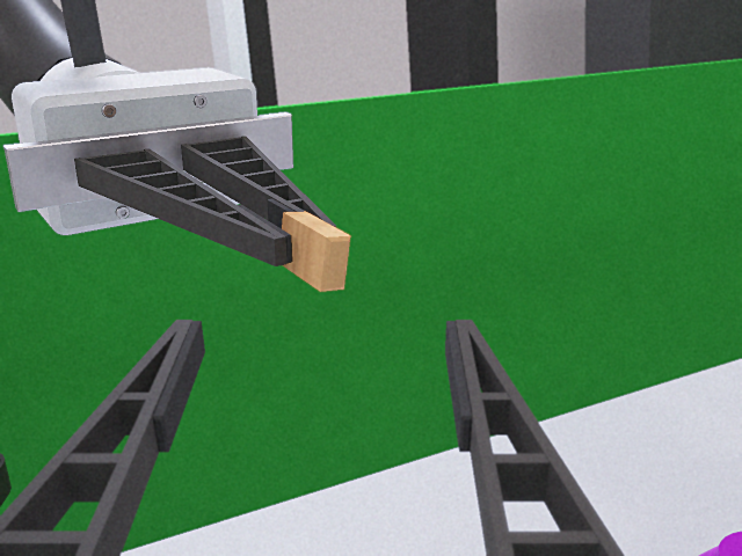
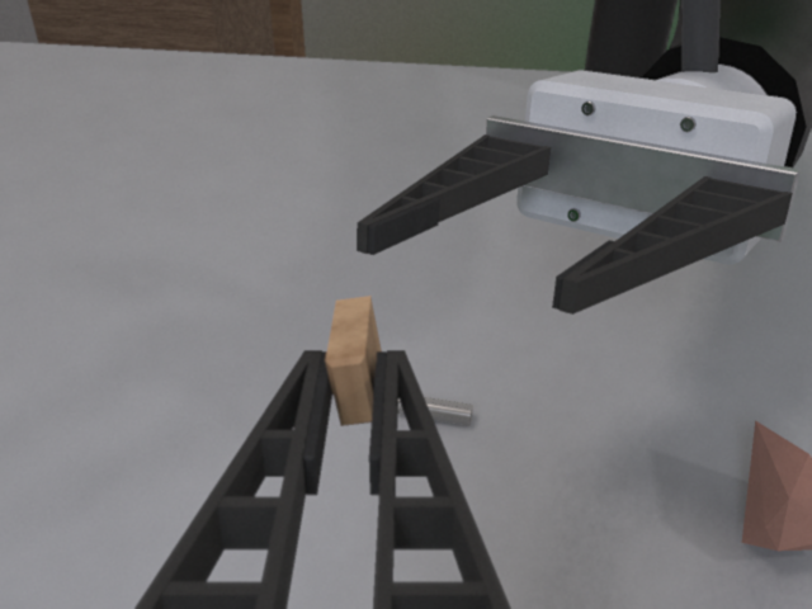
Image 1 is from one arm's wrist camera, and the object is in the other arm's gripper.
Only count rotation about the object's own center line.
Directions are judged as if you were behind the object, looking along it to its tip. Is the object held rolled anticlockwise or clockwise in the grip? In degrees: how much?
Anticlockwise, 8.6 deg
